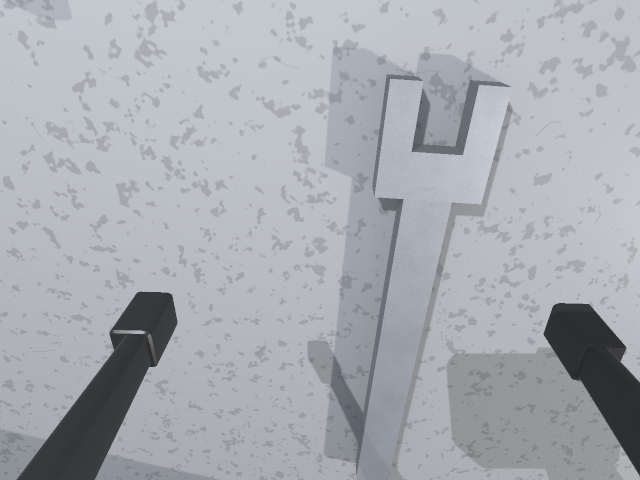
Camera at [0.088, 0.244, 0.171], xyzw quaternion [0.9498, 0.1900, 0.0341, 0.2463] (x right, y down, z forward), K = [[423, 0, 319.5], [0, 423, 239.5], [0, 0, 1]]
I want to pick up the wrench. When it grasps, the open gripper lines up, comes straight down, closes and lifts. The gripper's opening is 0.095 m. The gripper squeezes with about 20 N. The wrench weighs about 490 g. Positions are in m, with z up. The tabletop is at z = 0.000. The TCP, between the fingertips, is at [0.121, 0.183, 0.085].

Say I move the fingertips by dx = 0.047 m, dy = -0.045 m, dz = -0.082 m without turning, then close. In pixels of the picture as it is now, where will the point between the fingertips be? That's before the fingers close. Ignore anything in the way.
[399, 304]

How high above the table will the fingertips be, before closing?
0.003 m

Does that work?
Yes.

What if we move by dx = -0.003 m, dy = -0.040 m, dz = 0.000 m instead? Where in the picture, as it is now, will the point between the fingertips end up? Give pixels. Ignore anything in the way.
[293, 407]

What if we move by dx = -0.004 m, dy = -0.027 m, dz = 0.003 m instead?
[305, 385]

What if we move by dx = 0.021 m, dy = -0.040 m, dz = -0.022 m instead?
[362, 376]

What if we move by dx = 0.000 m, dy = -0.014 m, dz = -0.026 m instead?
[337, 295]

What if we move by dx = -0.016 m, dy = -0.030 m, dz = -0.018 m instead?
[271, 331]

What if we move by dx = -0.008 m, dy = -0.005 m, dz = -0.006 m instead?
[322, 304]

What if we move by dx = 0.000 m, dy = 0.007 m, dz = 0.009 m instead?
[375, 316]

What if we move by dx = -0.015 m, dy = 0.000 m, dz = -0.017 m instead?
[310, 260]
